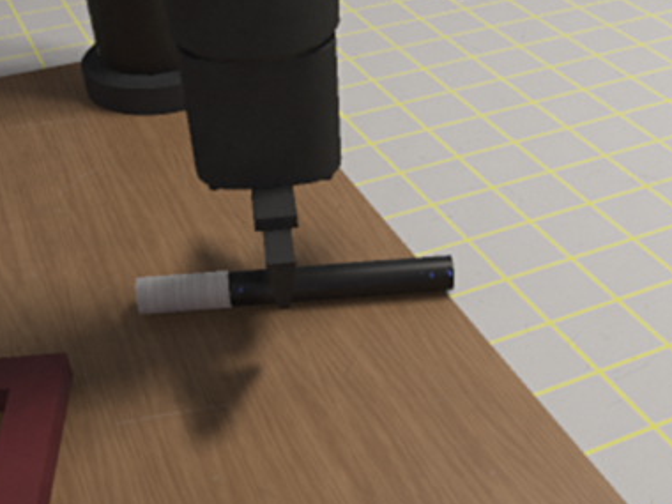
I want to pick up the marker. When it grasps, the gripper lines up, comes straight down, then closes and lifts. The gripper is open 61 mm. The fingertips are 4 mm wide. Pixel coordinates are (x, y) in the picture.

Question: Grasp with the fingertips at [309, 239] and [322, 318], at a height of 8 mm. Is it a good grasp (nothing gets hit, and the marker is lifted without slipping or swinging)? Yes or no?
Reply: Yes
